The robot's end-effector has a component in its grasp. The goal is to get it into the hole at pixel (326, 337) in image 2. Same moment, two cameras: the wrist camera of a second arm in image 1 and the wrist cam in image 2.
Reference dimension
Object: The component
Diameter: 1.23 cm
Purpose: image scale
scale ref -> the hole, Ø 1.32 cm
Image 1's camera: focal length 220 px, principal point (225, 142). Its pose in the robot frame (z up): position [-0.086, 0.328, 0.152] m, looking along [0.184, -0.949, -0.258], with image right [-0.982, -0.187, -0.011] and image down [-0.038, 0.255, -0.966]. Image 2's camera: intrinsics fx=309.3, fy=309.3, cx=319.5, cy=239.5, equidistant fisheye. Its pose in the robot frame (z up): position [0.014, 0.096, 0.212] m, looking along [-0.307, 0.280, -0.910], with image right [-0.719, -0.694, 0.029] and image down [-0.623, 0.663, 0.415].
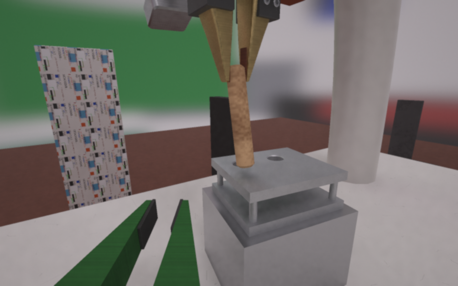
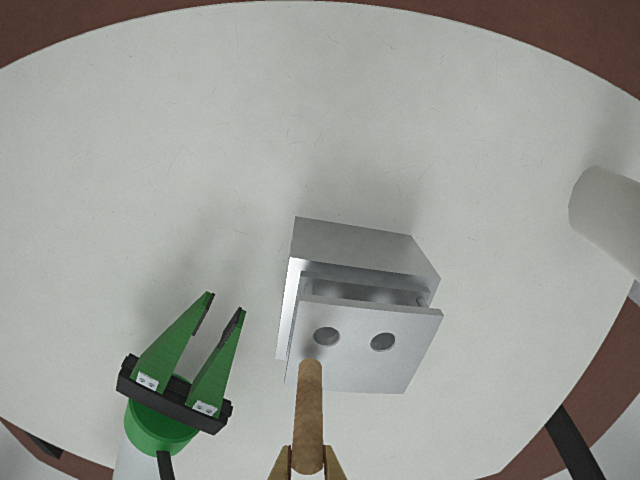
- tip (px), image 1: (245, 166)
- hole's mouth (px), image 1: (241, 163)
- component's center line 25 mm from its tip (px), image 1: (241, 130)
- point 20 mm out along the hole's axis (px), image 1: (241, 138)
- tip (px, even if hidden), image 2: (310, 365)
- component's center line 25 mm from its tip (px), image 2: (309, 397)
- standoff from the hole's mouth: 5 mm
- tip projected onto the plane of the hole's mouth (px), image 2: (310, 359)
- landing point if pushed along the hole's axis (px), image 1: (245, 172)

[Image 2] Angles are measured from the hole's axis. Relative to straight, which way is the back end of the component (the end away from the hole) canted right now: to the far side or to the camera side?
Camera side

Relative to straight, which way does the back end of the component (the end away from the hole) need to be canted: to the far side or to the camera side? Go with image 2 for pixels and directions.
Far side

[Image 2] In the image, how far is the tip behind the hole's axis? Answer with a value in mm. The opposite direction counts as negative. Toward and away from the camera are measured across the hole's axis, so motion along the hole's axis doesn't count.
16

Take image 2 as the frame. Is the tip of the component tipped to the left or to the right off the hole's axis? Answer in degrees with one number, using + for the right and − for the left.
1.1

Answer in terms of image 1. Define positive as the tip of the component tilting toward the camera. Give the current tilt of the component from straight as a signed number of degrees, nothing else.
6.7

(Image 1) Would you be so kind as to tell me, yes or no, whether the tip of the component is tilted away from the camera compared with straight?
No
